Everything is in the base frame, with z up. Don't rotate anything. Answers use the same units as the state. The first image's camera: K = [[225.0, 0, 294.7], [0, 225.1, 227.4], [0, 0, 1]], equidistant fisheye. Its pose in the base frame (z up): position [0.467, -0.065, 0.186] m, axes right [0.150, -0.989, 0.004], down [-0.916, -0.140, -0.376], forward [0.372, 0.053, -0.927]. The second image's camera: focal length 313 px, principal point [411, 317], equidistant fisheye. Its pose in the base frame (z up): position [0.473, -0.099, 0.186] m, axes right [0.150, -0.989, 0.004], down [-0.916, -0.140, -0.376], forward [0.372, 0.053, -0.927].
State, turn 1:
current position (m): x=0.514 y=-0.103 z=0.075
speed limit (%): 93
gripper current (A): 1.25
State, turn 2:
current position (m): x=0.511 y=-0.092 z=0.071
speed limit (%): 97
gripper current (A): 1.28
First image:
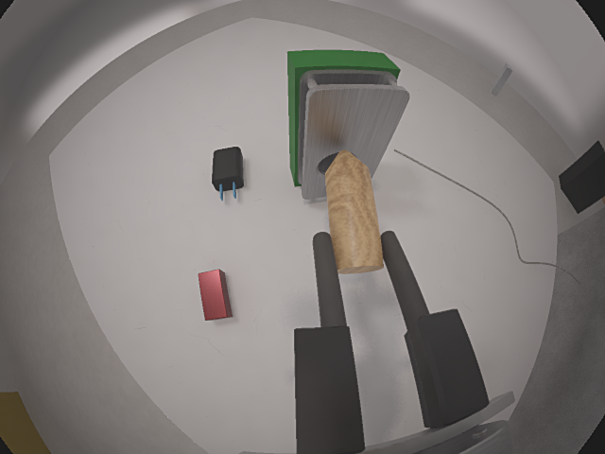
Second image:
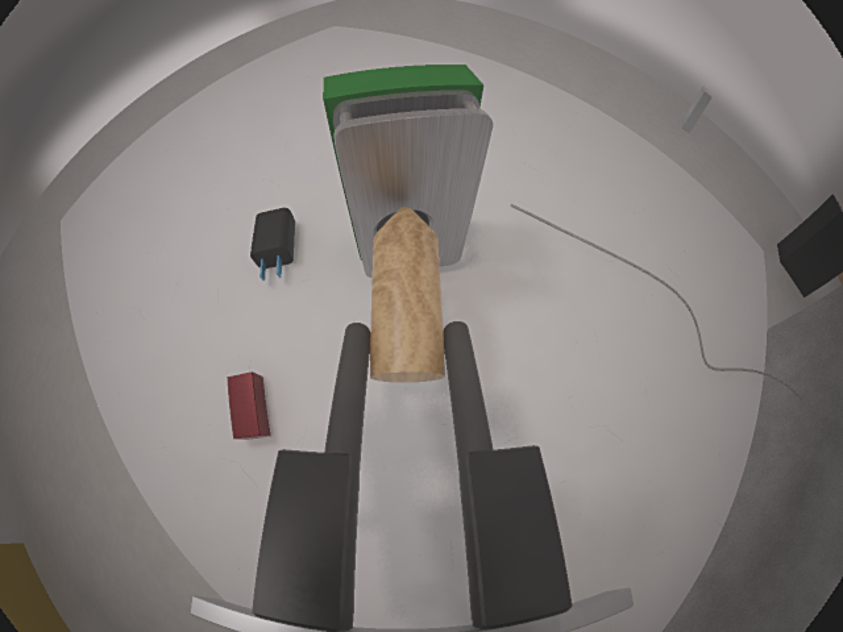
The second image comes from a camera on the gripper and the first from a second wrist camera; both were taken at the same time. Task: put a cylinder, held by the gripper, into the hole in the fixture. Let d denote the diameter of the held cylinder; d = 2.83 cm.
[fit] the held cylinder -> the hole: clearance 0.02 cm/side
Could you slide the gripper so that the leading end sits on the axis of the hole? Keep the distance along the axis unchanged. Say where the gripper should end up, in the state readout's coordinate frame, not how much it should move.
x=0.511 y=-0.092 z=0.051

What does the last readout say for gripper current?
1.28 A
